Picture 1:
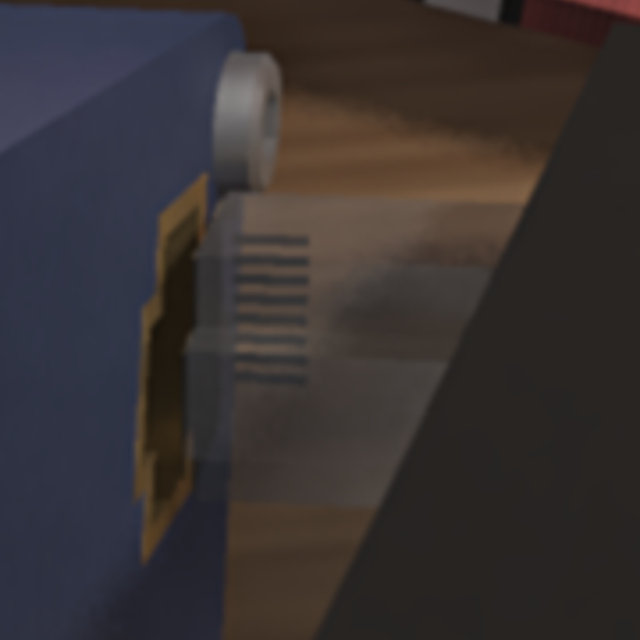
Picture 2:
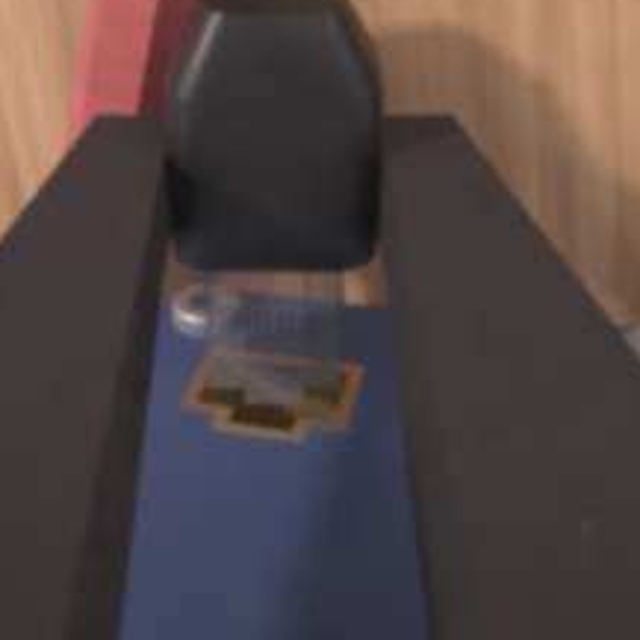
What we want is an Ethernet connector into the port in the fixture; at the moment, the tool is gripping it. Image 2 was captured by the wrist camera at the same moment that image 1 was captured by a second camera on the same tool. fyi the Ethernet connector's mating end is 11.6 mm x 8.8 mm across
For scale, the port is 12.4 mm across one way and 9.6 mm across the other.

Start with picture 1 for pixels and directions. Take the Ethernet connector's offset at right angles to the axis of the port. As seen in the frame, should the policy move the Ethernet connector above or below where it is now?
Below
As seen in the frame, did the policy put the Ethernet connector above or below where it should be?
Above
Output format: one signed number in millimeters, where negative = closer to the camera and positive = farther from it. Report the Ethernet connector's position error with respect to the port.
1
